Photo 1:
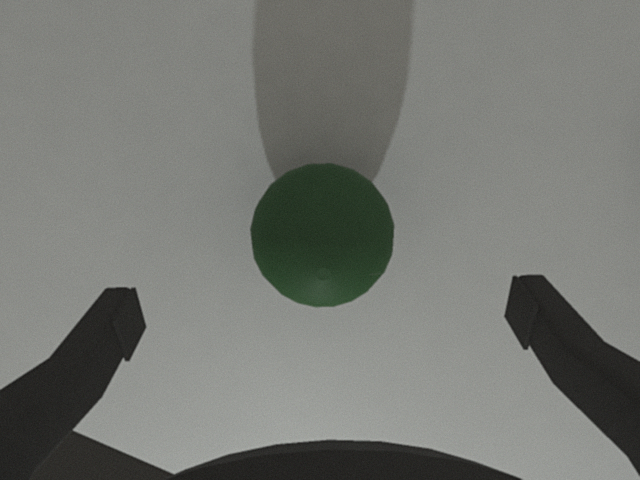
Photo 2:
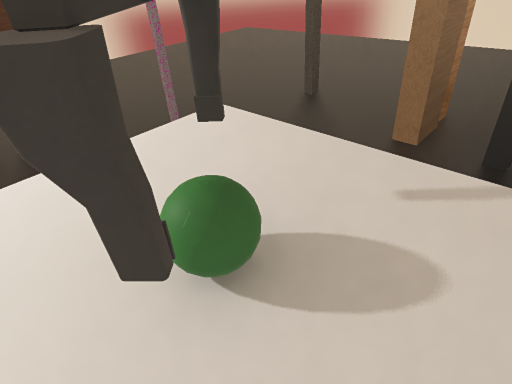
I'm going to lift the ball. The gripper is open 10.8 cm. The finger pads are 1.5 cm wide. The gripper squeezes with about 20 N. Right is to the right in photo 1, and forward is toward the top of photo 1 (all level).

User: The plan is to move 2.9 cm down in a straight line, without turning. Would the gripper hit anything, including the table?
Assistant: No.
